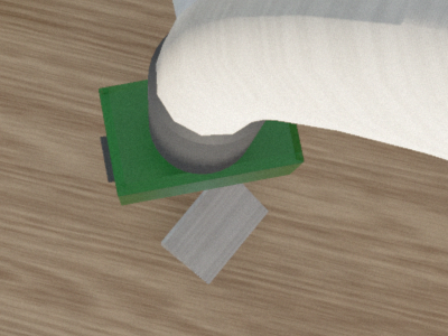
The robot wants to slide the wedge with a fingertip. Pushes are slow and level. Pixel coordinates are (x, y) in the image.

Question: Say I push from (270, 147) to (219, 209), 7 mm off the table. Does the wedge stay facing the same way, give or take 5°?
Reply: Yes
